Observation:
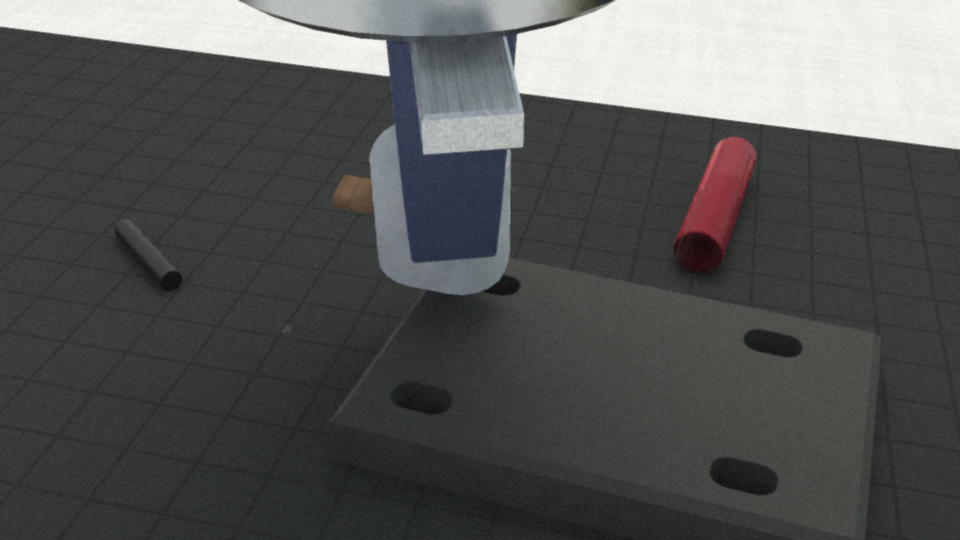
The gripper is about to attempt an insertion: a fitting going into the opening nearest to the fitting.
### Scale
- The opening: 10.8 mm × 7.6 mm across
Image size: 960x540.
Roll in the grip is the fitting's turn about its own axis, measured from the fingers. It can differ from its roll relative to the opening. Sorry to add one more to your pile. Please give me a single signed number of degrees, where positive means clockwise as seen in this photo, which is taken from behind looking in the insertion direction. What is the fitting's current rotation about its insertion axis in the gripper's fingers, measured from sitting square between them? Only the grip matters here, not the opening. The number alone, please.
22

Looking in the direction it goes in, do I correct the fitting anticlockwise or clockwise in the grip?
anticlockwise

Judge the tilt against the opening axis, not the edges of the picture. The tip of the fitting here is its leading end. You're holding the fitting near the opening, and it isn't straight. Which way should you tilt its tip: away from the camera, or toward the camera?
toward

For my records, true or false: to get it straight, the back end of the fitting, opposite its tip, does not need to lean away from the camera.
False

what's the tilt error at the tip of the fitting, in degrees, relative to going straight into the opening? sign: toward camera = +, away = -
-12°

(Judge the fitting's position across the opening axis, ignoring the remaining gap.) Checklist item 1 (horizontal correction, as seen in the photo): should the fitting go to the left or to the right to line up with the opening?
Right

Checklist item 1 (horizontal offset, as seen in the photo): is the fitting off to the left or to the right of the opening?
Left

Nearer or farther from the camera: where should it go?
farther

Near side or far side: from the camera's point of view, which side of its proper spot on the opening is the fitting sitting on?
Near side

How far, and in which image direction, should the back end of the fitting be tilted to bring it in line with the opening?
3° to the right
